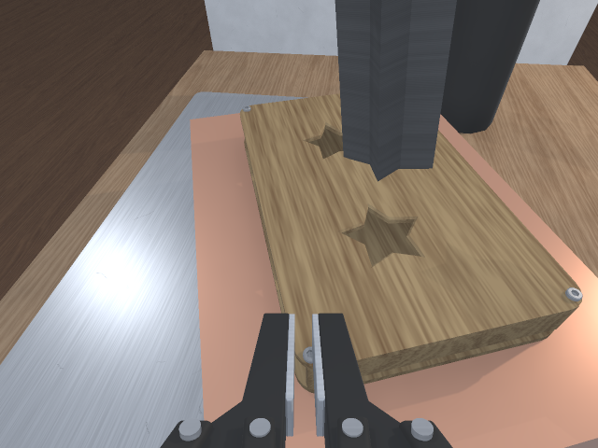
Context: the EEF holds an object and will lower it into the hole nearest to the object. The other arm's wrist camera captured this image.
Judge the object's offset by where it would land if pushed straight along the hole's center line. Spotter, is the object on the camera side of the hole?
No
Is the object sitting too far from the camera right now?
Yes
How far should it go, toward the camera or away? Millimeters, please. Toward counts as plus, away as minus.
+7.2 mm
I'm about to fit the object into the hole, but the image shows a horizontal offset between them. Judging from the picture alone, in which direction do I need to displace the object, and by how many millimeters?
Right, 4.0 mm.
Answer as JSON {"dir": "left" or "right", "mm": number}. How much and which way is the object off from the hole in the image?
{"dir": "left", "mm": 4.0}
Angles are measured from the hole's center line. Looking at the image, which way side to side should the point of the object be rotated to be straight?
Left
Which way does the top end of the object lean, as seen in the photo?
Left
